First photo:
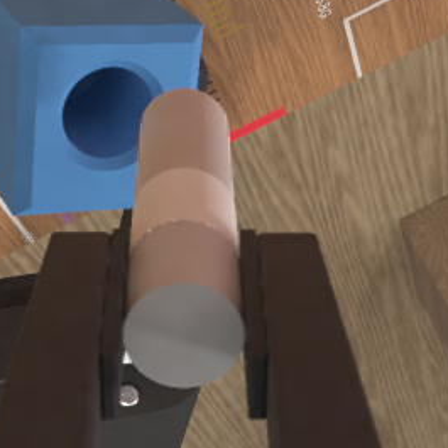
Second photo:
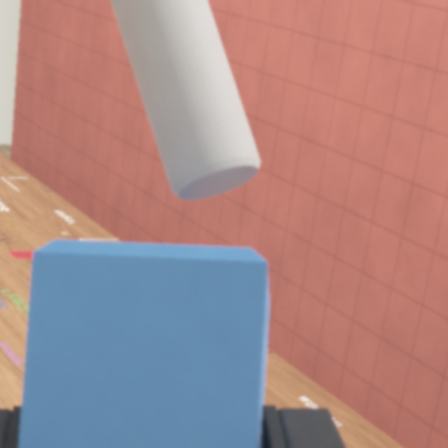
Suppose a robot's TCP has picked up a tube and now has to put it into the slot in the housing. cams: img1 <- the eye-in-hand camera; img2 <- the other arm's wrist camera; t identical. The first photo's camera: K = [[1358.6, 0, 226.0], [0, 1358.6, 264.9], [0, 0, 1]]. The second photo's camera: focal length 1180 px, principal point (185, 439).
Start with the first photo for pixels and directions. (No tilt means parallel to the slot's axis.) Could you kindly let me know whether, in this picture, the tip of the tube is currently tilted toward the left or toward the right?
The tip is tilted toward the right.
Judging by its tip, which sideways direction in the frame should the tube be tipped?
Left
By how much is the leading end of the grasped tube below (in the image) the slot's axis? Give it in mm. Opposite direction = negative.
-2
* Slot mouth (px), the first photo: (111, 116)
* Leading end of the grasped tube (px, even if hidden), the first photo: (184, 127)
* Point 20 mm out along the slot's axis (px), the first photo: (158, 168)
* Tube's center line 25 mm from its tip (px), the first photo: (184, 200)
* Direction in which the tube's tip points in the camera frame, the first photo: [-0.03, -0.45, 0.89]
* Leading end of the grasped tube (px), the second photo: (218, 183)
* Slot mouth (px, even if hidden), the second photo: (162, 268)
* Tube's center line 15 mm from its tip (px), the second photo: (184, 78)
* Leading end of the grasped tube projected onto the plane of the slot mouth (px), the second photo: (212, 274)
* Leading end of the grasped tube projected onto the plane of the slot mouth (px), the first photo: (154, 97)
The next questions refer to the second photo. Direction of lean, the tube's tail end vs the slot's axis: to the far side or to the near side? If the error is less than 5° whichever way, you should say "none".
none
